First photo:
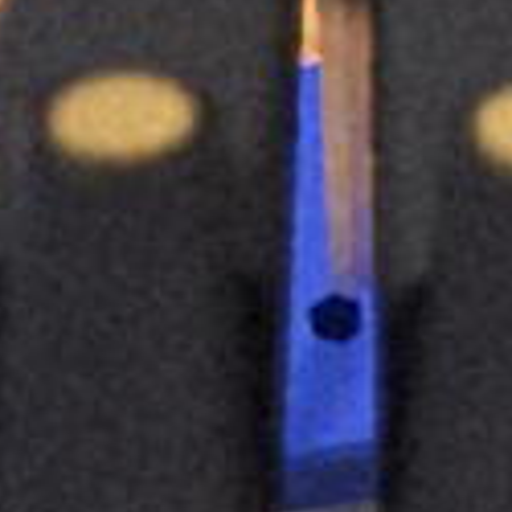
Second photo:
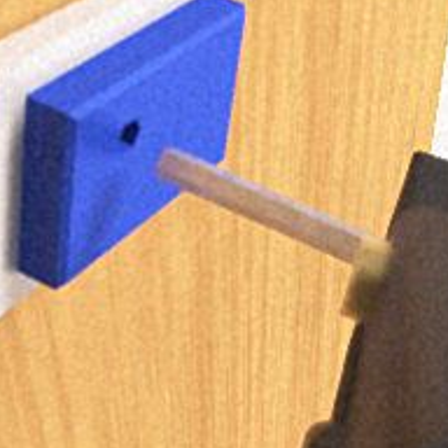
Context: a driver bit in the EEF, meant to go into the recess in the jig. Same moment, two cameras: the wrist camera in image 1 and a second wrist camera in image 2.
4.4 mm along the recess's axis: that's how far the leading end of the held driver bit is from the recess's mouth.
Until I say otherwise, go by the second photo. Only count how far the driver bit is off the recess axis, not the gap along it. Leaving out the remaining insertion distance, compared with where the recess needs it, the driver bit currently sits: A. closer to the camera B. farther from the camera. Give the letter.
B

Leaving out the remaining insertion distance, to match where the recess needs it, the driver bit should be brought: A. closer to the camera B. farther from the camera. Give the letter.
A

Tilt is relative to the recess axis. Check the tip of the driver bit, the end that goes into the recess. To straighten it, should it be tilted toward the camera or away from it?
Toward the camera

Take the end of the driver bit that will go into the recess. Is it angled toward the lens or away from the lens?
Away from the lens

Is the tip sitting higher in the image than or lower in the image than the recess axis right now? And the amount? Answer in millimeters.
Lower, 1 mm

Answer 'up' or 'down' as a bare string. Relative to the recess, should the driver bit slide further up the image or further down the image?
up

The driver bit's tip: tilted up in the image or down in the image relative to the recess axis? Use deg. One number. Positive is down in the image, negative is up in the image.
1
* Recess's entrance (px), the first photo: (336, 318)
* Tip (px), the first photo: (354, 275)
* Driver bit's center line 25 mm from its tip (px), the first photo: (345, 27)
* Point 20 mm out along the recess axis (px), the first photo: (335, 124)
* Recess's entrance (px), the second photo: (129, 136)
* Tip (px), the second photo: (162, 161)
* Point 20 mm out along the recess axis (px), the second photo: (291, 210)
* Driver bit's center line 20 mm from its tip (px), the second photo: (326, 233)
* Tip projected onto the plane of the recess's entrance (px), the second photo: (128, 146)
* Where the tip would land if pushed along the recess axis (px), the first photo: (354, 315)
